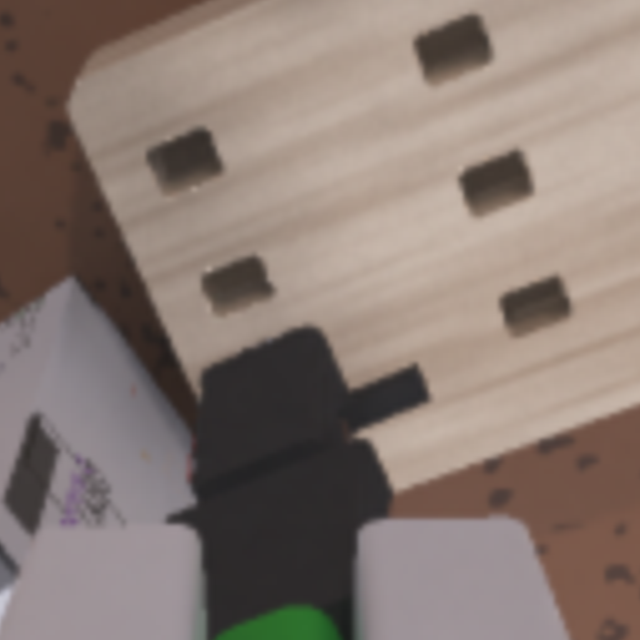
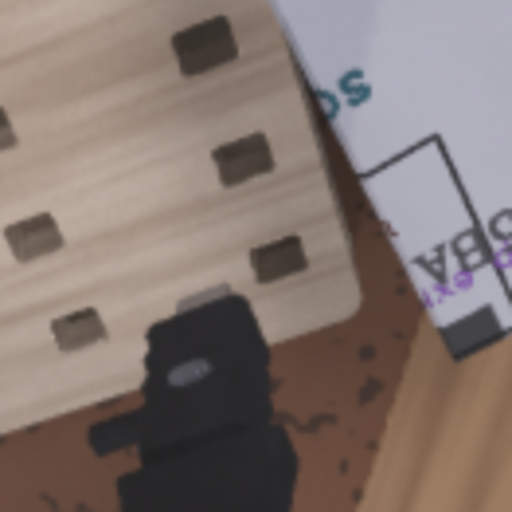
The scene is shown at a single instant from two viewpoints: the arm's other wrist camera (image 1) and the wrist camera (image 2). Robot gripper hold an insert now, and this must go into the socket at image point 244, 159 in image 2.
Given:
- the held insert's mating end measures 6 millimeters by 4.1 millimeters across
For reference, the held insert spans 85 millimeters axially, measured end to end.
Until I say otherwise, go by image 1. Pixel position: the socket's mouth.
(237, 287)

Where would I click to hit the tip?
(276, 358)

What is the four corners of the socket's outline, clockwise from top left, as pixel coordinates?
(197, 277), (258, 253), (276, 297), (216, 321)

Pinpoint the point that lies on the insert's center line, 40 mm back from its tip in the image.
(278, 572)

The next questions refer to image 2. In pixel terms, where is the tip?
(209, 306)

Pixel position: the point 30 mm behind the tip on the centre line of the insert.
(207, 471)

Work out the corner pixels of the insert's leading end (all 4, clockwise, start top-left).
(175, 299), (227, 279), (242, 313), (190, 332)

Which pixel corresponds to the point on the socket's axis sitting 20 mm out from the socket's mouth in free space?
(247, 234)

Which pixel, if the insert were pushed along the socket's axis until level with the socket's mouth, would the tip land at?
(209, 187)

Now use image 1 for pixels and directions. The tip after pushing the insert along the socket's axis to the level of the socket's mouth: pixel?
(277, 253)

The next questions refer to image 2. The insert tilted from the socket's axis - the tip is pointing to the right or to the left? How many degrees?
right, 0.3°

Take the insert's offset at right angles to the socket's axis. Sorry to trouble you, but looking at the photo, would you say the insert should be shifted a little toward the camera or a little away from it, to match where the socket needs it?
toward

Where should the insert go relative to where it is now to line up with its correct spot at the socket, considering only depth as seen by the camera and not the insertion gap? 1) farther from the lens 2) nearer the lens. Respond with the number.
2
